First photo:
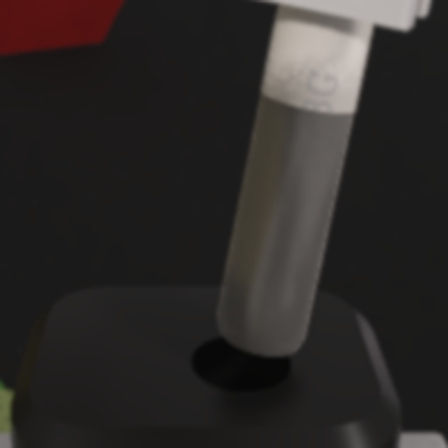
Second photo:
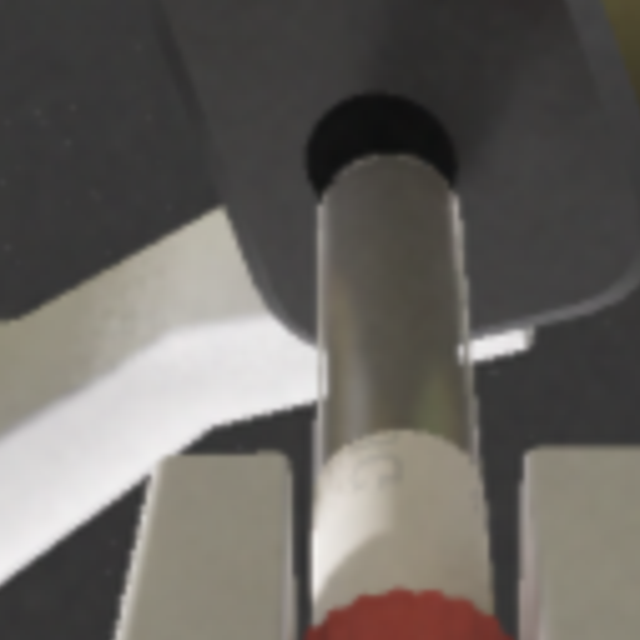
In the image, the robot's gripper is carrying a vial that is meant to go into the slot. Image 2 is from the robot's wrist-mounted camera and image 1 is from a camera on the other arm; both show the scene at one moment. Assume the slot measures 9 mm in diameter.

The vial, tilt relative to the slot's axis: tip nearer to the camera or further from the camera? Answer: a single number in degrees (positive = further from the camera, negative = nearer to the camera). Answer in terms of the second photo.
-7
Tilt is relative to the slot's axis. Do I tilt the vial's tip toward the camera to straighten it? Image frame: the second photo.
No.
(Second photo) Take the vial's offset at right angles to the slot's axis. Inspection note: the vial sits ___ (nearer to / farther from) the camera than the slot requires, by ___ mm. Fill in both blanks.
Farther from, 1.2 mm
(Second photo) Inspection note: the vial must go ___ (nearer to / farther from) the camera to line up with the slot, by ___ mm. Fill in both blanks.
Nearer to, 1.2 mm
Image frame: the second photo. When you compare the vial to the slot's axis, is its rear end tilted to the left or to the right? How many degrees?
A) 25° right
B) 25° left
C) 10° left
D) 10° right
D
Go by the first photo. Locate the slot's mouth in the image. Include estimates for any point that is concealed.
(241,361)
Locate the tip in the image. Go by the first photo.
(258,335)
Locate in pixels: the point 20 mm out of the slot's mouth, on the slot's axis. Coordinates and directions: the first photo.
(244,149)
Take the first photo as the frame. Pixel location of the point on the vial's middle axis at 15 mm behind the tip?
(292,174)
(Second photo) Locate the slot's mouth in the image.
(381,163)
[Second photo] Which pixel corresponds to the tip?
(388,206)
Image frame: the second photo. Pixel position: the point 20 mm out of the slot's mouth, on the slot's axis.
(331,361)
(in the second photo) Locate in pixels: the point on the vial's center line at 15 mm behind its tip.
(395,395)
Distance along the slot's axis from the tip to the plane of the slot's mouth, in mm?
2.4 mm
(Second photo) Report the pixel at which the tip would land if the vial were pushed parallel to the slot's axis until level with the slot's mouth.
(393,185)
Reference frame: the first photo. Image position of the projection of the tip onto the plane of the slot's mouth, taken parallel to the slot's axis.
(258,360)
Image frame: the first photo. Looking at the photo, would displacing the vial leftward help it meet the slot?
Yes
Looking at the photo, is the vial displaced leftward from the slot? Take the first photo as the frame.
No
